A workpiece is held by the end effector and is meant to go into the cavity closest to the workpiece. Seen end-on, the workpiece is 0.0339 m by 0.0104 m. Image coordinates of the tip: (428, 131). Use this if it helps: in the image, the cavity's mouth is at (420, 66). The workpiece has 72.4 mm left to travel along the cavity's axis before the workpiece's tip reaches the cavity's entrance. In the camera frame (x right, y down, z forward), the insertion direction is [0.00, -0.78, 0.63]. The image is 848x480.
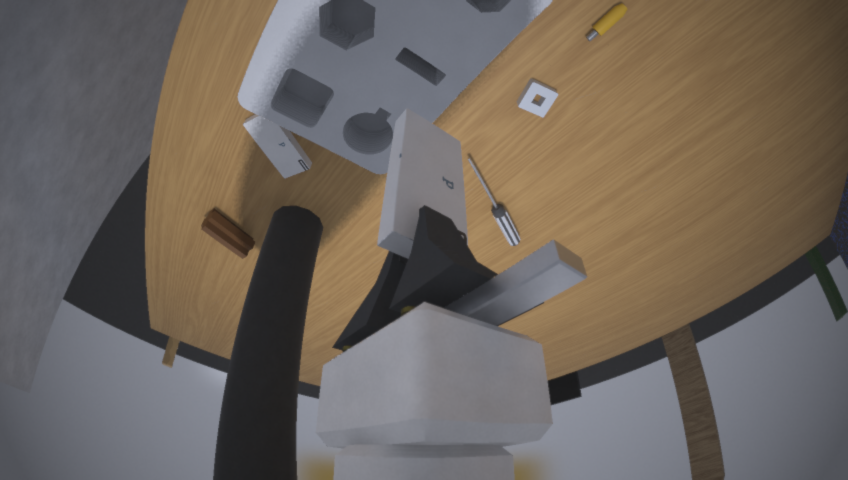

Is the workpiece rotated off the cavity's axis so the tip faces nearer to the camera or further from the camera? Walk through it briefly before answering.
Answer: If it were straight, the workpiece would be seen about 33° from end-on
It's seen about 35° from end-on
Its back end leans 35 - 33 = 2° further from the camera, so its tip points nearer to the camera
Answer: Nearer
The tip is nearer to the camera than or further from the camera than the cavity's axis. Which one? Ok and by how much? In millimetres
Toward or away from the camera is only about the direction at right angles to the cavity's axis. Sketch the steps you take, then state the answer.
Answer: Tip at (428, 131), cavity at (420, 66)
Gap along the axis ≈ 72.4 mm
Pushed straight in, it lands at (427, 75)
Its miss has a component of 8.5 px further from the camera
Scale that way ≈ 1.32 px/mm
Offset = 8.5 / 1.32 = 6.4 mm
Answer: Further, 6.4 mm
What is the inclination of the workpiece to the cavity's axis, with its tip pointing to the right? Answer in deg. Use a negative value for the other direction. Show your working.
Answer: Tip at (428, 131)
50 mm back along its center line: (426, 203)
If it were straight, that would be at (430, 200)
The difference has a component of 3.5 px to the left
At about 2.52 px/mm, that's 3.5 / 2.52 = 1.4 mm
Its back end leans asin(1.4 / 50) = 2° that way, so its tip points to the right
Answer: +2
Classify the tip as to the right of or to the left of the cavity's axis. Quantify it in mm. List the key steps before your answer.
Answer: Tip at (428, 131), cavity at (420, 66)
Gap along the axis ≈ 72.4 mm
Pushed straight in, it lands at (427, 75)
Its miss has a component of 6.5 px to the right
Scale that way ≈ 1.5 px/mm
Offset = 6.5 / 1.5 = 4.3 mm
Answer: Right, 4.3 mm
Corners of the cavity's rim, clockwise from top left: (404, 46), (446, 74), (436, 86), (394, 59)
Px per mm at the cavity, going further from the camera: 1.3
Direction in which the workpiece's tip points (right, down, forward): [0.03, -0.80, 0.60]
